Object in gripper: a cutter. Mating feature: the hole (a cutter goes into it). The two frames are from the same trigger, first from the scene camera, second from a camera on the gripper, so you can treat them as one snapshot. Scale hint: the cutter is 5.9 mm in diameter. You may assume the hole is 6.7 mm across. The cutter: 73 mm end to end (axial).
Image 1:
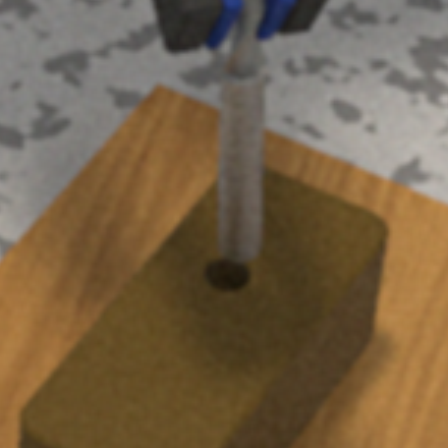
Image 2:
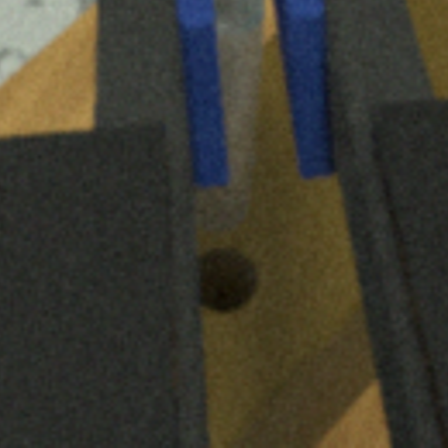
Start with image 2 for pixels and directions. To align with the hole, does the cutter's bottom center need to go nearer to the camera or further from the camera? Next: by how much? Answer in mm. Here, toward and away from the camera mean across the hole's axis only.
nearer, 3 mm
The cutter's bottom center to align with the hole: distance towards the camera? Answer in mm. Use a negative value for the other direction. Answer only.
3
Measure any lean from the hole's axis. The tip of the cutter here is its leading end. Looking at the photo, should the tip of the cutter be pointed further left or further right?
It should be pointed further right.
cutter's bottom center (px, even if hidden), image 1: [239, 249]
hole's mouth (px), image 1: [227, 274]
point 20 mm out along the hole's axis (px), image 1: [237, 167]
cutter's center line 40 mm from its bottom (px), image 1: [244, 24]
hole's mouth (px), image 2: [223, 279]
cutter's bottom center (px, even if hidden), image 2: [217, 206]
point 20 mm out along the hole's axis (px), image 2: [216, 171]
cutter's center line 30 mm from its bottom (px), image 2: [228, 21]
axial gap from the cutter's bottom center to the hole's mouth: 8 mm
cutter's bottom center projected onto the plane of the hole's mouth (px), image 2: [219, 247]
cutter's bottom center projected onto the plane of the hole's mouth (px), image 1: [235, 290]
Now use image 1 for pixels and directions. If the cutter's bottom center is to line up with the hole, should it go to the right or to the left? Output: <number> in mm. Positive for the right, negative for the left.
-1
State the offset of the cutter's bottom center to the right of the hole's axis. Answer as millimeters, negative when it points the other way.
1
